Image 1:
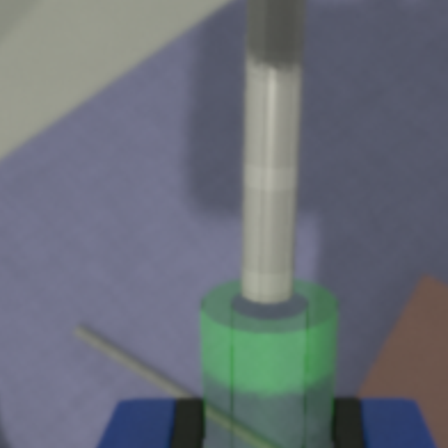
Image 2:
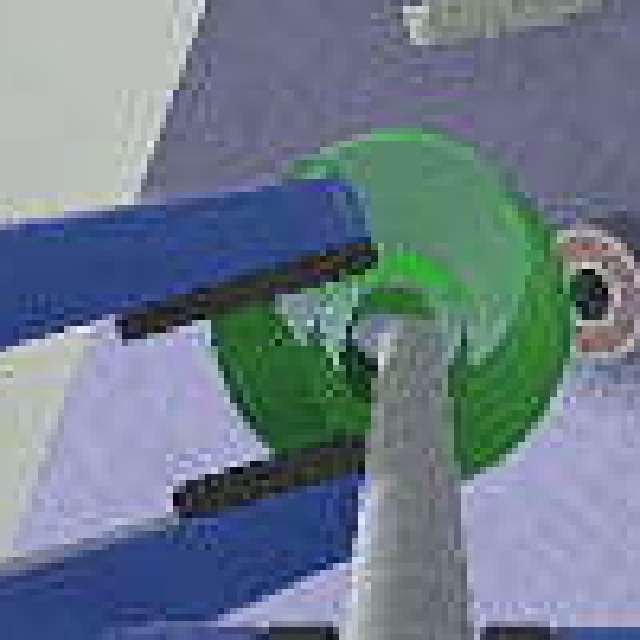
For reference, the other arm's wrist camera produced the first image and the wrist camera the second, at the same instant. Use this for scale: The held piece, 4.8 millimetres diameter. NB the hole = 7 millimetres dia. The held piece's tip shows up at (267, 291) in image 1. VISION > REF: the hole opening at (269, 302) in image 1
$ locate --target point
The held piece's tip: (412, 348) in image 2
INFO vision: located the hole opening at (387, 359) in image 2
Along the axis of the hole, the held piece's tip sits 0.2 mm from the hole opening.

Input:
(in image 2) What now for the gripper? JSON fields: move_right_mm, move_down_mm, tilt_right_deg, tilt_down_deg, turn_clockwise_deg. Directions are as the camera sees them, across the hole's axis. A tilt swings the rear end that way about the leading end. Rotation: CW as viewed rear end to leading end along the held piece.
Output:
{"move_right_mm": -1.8, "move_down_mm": 0.8, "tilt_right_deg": 0, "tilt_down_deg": -1, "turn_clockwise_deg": 0}
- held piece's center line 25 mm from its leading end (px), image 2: (411, 396)
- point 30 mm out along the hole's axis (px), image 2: (381, 409)
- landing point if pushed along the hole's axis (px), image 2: (412, 348)
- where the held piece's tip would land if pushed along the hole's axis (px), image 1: (267, 293)
